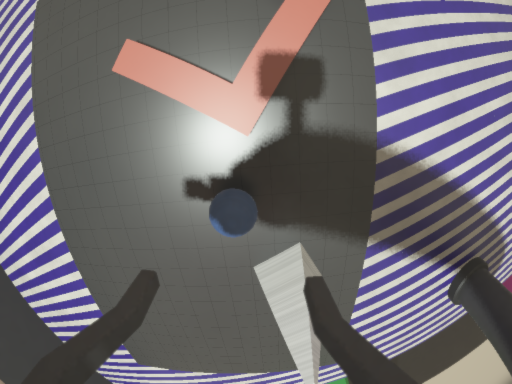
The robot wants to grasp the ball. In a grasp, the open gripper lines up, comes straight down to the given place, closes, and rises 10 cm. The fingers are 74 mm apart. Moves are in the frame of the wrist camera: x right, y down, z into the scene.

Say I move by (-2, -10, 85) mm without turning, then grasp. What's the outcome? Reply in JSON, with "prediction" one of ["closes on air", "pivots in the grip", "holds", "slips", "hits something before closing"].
{"prediction": "slips"}

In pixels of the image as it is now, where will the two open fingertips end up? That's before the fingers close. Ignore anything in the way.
(194, 232) and (281, 235)
